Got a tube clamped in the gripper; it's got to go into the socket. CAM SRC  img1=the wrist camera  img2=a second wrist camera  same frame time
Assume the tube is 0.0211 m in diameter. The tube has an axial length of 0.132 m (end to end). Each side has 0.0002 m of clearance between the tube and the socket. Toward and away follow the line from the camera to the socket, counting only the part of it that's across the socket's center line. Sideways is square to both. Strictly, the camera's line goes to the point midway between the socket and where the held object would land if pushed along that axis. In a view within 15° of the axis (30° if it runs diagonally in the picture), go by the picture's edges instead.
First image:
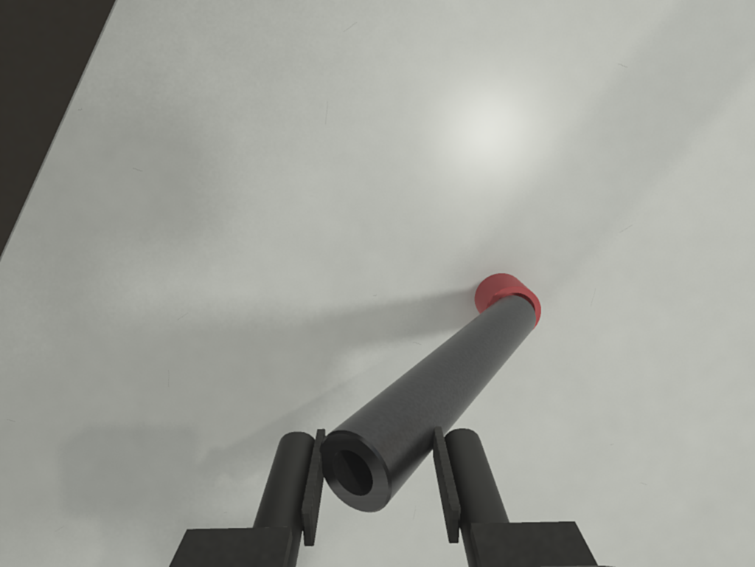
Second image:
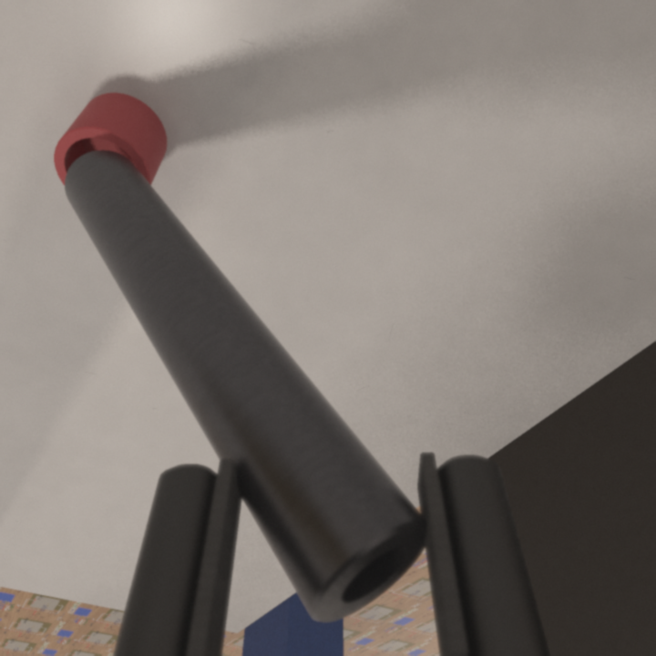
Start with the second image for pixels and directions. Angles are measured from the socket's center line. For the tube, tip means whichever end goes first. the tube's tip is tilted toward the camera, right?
no
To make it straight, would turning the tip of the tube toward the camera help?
Yes
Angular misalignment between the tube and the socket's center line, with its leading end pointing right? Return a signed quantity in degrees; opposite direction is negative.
-24.6
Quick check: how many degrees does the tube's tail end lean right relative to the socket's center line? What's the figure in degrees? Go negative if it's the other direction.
+24.6
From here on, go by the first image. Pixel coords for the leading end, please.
(513, 316)
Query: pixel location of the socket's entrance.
(513, 313)
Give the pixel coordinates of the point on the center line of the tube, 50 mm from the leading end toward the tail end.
(475, 353)
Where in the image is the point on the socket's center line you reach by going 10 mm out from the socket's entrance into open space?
(519, 320)
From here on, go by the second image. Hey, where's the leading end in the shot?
(103, 185)
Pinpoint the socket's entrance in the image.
(102, 172)
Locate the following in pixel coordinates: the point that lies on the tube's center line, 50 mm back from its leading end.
(167, 276)
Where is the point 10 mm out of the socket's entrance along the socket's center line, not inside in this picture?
(91, 189)
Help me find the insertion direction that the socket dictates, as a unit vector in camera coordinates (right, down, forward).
[0.00, -0.69, 0.72]
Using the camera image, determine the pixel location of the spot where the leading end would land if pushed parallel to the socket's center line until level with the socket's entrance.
(110, 174)
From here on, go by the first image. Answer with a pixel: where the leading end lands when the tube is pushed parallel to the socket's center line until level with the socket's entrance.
(509, 312)
